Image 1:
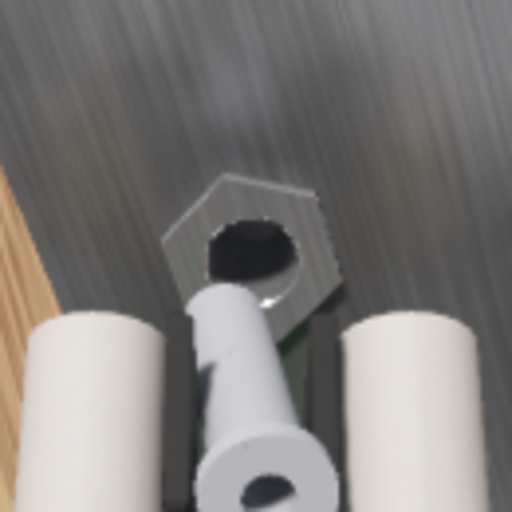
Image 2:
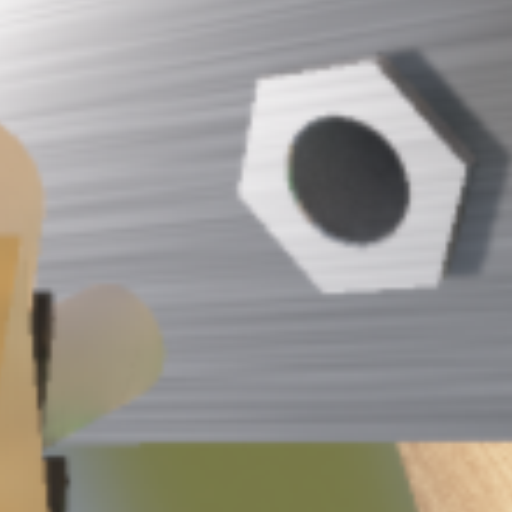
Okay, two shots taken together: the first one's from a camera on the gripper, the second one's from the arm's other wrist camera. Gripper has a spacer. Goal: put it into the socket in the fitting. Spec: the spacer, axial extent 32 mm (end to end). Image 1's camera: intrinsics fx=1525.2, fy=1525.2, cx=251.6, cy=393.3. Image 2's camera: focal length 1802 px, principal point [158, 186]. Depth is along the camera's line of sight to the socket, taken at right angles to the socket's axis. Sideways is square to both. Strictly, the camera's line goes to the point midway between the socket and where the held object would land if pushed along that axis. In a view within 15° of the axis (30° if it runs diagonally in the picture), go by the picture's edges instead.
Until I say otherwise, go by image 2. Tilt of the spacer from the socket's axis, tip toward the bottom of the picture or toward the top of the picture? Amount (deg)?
down, 6°

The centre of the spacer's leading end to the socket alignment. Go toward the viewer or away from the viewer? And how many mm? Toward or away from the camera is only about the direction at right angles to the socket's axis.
toward, 4 mm

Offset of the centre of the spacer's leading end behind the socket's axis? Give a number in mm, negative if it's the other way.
4

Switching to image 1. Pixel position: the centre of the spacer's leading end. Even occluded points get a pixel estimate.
[224, 323]

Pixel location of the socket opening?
[252, 262]

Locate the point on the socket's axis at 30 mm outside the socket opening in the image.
[252, 397]

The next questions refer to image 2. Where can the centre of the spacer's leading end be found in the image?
[116, 339]

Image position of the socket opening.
[347, 182]

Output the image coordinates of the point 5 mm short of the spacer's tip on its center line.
[65, 366]

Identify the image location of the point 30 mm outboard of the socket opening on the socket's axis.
[95, 369]

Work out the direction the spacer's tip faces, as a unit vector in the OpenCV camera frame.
[0.60, -0.25, 0.76]

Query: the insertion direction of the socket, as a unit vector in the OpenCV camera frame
[0.57, -0.37, 0.74]

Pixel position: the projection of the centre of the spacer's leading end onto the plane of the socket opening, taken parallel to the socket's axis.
[301, 203]

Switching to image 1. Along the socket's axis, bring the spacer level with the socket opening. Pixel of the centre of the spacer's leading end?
[228, 228]

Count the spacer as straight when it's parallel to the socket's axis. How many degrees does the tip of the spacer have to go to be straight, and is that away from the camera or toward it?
2°, toward the camera
